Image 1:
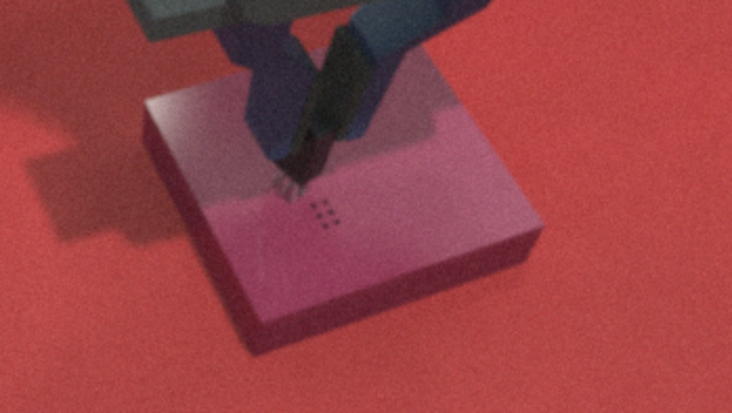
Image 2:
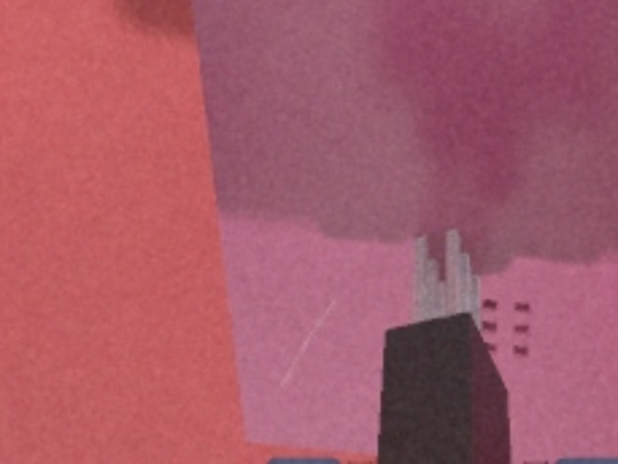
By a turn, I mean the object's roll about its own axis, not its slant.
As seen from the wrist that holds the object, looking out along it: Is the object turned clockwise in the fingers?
no

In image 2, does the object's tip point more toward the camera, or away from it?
away

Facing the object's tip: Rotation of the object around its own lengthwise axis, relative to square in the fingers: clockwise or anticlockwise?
clockwise
